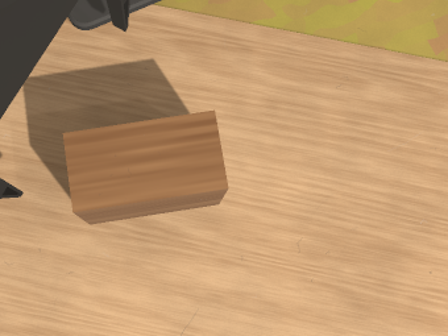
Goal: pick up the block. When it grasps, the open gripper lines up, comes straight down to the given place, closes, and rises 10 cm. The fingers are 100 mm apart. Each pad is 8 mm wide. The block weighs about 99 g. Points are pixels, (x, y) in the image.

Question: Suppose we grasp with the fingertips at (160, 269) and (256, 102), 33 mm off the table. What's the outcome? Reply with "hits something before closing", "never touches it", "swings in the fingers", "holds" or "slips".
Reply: slips
